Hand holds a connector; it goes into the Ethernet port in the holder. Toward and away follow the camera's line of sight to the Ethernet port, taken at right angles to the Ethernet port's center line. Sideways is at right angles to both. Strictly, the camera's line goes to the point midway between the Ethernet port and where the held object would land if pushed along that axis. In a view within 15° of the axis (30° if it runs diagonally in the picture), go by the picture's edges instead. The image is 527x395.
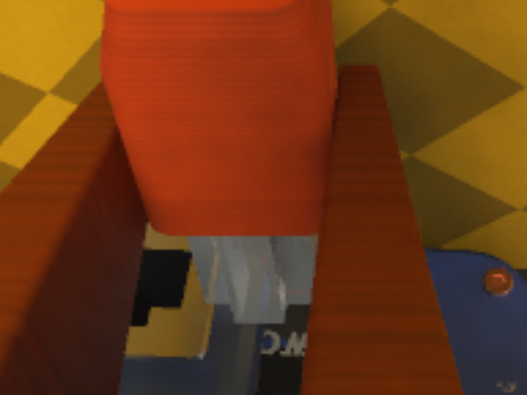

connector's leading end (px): (266, 278)
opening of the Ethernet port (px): (134, 276)
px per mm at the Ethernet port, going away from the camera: 7.8
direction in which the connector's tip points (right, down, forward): [0.00, 0.73, 0.69]
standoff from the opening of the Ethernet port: 5.3 mm
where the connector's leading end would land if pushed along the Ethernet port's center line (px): (272, 298)
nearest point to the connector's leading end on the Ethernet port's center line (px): (122, 255)
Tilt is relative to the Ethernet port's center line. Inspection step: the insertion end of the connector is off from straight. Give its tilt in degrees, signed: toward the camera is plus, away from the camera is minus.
8°
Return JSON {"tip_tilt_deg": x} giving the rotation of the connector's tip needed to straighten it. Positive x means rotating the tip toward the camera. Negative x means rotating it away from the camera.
{"tip_tilt_deg": -8}
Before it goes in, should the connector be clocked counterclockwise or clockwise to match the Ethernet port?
clockwise
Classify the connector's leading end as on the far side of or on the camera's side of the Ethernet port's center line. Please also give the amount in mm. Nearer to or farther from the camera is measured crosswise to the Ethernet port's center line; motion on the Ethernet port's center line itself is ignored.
9.9 mm to the camera's side
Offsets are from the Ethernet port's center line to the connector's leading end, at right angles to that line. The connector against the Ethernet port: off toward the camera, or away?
toward the camera
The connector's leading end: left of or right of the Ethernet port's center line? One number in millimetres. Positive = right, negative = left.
12.4
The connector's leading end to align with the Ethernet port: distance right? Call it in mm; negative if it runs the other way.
-12.4
